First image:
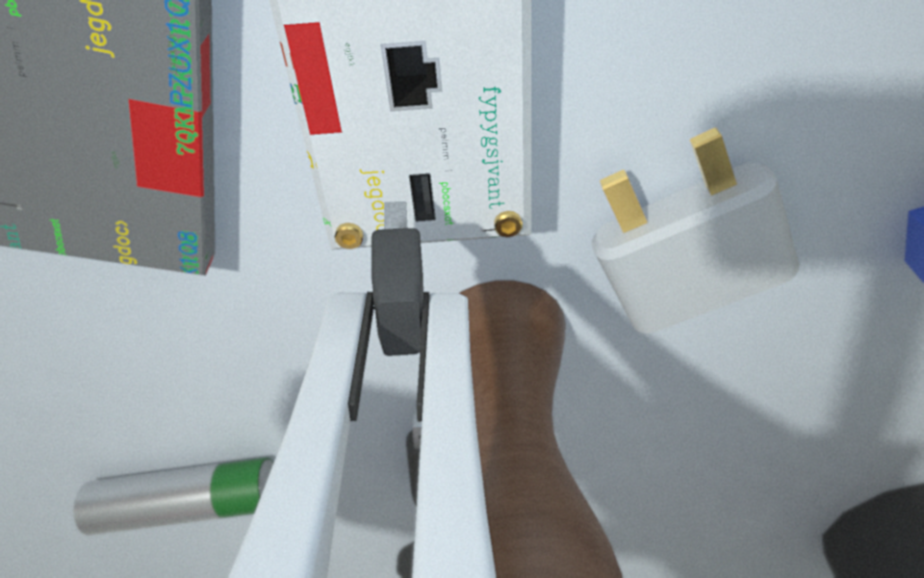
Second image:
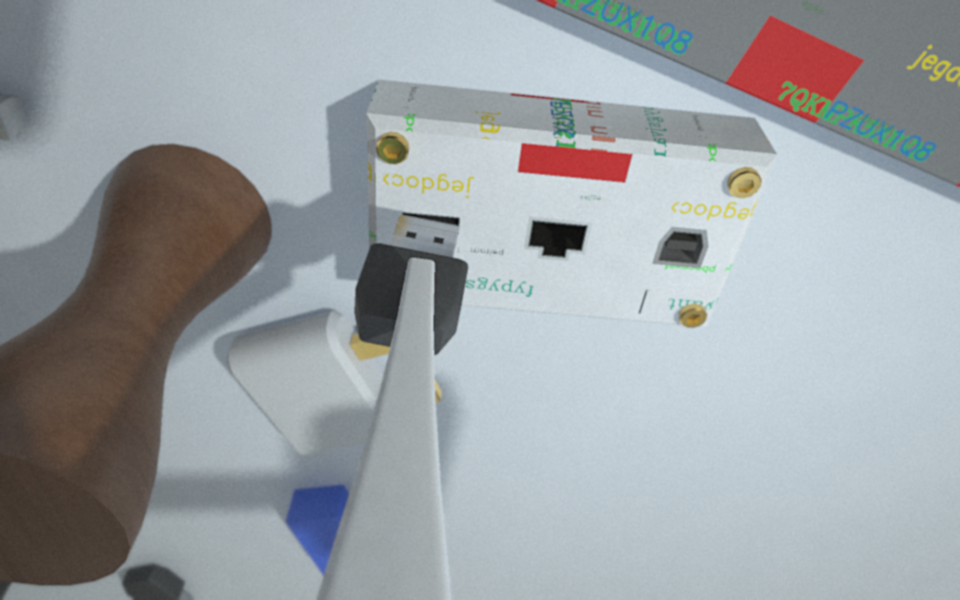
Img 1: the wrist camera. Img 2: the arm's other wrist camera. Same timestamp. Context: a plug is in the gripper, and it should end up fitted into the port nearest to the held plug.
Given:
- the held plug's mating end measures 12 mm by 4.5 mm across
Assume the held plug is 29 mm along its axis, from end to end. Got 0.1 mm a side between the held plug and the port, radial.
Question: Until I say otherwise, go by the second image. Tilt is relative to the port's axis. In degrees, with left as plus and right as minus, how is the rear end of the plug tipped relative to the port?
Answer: +3.5°
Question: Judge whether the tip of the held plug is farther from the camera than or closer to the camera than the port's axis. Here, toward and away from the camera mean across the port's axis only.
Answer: closer
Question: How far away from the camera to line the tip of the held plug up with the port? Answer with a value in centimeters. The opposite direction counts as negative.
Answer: 0.52
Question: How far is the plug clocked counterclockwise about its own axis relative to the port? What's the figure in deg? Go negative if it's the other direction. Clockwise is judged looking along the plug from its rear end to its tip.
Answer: -4.5
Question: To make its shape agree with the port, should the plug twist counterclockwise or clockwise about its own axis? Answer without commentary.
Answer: counterclockwise
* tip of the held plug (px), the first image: (396, 224)
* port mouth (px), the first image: (422, 198)
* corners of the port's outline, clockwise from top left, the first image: (408, 174), (430, 172), (436, 220), (414, 222)
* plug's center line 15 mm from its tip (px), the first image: (398, 273)
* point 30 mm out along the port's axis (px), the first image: (420, 288)
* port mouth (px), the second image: (430, 223)
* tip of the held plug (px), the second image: (428, 228)
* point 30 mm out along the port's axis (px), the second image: (415, 318)
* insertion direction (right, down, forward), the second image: [0.03, -0.64, 0.76]
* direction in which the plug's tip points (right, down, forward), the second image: [0.10, -0.68, 0.73]
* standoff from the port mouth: 0.94 cm
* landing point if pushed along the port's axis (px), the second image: (432, 203)
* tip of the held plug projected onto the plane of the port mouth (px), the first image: (398, 199)
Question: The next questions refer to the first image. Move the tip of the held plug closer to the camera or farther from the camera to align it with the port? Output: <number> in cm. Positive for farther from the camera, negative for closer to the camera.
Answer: -0.07
